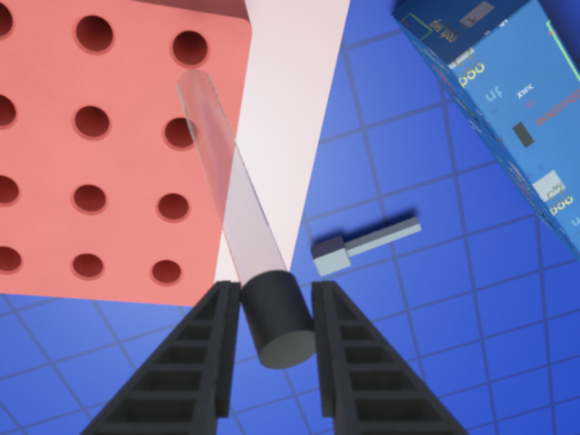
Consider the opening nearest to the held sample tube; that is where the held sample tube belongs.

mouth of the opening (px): [190, 48]
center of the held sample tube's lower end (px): [193, 83]
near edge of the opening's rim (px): [191, 31]
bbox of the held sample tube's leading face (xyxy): [177, 69, 209, 97]
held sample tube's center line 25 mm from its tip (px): [213, 137]
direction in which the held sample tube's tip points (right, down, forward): [-0.30, -0.69, 0.66]
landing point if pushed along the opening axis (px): [195, 51]
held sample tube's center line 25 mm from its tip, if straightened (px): [192, 116]
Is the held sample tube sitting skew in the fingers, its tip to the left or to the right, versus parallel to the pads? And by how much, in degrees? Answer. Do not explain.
left, 17 degrees
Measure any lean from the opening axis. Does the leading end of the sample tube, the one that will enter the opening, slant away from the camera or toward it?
toward
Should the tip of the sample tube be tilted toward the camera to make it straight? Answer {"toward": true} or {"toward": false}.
{"toward": false}
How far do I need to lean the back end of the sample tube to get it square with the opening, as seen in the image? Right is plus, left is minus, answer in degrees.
-13°
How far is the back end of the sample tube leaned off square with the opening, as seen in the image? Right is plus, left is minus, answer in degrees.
13°
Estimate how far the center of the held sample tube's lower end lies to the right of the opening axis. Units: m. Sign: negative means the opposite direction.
0.0016
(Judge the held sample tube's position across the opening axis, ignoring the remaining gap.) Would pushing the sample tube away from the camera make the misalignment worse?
Yes
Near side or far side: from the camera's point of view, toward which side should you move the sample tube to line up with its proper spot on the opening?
Near side
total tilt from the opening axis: 18 degrees
